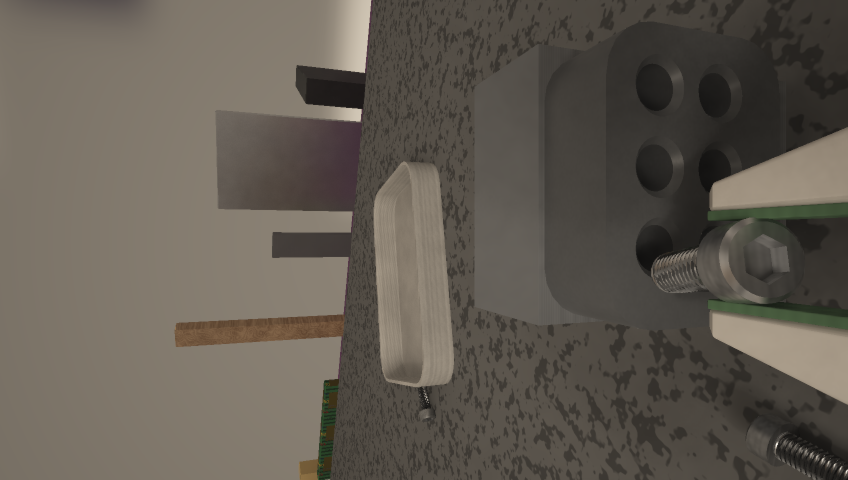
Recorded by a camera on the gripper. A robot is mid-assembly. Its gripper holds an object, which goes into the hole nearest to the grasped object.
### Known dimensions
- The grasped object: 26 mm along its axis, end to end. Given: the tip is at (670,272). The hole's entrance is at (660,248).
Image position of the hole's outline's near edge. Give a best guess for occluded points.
(641,247)

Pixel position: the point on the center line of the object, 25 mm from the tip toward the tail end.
(759,260)

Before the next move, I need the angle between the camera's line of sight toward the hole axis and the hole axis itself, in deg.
45°

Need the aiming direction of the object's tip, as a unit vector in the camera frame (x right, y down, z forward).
[-0.02, 0.14, 0.99]

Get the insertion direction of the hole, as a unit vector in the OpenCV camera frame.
[-0.34, 0.00, 0.94]

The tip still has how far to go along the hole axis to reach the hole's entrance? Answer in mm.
1 mm

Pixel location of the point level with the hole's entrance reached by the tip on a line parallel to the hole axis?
(664,272)

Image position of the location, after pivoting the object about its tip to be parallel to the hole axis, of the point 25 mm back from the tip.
(807,283)

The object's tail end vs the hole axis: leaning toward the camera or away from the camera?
Toward

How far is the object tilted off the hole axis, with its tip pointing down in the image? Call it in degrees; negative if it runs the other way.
7

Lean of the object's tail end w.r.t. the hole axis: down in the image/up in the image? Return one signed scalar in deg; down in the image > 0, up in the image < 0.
-7

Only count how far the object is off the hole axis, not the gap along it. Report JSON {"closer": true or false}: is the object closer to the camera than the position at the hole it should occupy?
{"closer": false}
